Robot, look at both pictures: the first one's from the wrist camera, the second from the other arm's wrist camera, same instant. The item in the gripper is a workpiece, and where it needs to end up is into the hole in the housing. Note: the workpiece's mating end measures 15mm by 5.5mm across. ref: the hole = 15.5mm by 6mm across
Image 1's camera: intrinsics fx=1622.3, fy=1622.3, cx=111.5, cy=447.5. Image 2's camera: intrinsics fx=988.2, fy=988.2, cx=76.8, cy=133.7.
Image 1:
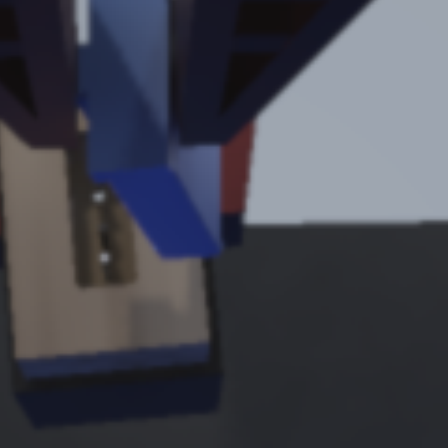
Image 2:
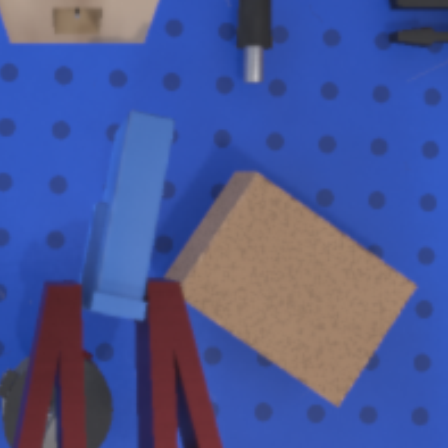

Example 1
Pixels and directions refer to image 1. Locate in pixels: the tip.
(189, 177)
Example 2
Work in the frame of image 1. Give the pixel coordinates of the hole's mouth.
(100, 207)
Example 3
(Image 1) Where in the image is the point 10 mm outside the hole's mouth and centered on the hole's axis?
(94, 176)
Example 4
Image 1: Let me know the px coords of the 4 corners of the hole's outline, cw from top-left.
(62, 132), (124, 126), (138, 283), (75, 289)
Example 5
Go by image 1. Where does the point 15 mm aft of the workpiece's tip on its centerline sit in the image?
(152, 109)
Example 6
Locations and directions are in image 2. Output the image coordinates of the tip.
(144, 125)
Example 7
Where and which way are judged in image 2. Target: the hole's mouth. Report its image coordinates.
(77, 21)
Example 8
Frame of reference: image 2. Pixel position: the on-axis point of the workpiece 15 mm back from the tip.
(122, 244)
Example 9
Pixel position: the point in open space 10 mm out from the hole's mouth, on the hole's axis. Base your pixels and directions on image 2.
(77, 101)
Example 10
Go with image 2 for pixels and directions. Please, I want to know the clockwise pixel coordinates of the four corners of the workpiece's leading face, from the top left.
(130, 108), (176, 118), (156, 139), (115, 131)
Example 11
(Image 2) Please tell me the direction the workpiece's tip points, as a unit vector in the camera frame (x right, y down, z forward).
[0.19, -0.96, 0.19]
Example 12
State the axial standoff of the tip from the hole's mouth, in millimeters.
12.7
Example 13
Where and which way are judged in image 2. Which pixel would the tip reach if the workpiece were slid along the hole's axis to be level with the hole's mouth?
(143, 24)
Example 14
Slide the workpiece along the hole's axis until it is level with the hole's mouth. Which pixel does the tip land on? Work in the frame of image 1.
(188, 216)
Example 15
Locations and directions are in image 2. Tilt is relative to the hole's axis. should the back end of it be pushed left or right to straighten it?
right
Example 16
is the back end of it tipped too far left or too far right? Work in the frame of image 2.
left
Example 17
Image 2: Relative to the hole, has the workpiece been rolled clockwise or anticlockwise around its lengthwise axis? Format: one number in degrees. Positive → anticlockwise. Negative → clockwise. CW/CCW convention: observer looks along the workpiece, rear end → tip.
-4
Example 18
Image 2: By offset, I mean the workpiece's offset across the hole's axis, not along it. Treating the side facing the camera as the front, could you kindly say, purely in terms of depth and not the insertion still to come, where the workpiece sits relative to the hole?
Behind it
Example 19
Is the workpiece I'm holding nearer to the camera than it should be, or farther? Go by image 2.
It's farther than it should be.
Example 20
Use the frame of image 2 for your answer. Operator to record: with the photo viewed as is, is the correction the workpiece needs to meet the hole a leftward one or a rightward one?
Leftward
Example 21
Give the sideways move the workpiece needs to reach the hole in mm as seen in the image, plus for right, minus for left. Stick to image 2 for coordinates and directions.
-8.3 mm
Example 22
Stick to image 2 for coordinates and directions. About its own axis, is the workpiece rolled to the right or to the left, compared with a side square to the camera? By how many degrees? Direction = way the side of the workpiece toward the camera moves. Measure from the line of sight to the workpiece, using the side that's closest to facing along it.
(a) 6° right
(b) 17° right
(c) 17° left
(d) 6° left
a
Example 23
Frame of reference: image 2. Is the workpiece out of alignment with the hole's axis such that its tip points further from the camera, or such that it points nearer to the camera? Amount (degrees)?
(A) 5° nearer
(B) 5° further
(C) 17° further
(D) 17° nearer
B
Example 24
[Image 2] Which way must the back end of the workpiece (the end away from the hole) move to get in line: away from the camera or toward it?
Away from the camera
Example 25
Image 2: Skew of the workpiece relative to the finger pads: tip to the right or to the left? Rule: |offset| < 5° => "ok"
Right
